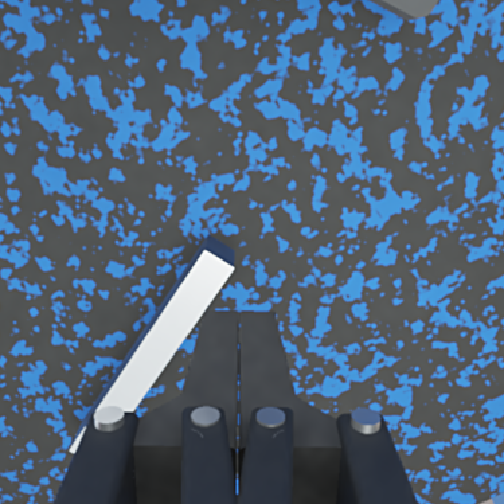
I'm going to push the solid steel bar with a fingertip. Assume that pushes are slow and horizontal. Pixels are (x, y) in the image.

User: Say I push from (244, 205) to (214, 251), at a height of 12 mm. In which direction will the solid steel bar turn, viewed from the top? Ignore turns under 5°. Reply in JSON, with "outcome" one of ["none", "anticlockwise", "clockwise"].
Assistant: {"outcome": "none"}
